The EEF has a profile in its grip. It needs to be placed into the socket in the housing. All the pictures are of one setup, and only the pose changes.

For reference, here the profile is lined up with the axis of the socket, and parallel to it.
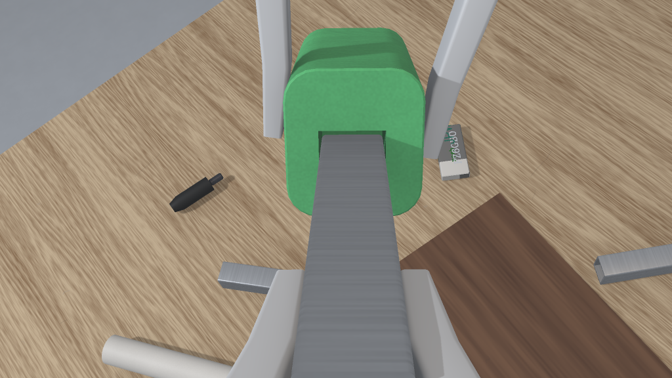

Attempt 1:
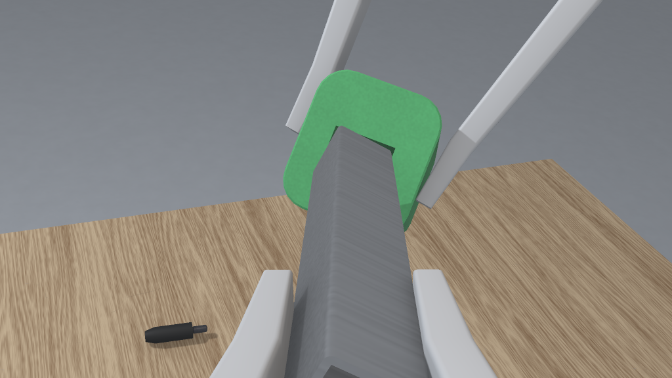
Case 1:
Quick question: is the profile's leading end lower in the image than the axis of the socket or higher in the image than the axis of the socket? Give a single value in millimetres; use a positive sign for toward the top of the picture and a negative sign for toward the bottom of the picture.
0.1
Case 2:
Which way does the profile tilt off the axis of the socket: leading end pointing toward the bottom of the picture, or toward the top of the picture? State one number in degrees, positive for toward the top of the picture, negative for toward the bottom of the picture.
27
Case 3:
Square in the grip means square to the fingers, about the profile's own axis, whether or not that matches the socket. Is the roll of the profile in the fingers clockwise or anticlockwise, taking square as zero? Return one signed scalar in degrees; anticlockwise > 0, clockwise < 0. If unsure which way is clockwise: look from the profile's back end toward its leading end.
-29

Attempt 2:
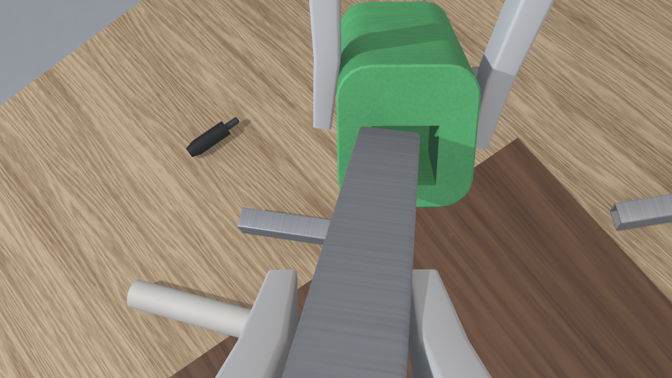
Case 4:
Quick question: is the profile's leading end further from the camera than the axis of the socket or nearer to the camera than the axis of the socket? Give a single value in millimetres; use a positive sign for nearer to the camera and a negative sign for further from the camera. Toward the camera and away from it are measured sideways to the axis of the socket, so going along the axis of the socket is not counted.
1.0
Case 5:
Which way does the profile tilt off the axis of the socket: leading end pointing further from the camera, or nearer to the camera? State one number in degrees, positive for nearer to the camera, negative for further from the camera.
-6
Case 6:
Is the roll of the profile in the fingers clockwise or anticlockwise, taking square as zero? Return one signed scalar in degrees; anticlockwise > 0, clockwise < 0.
-5
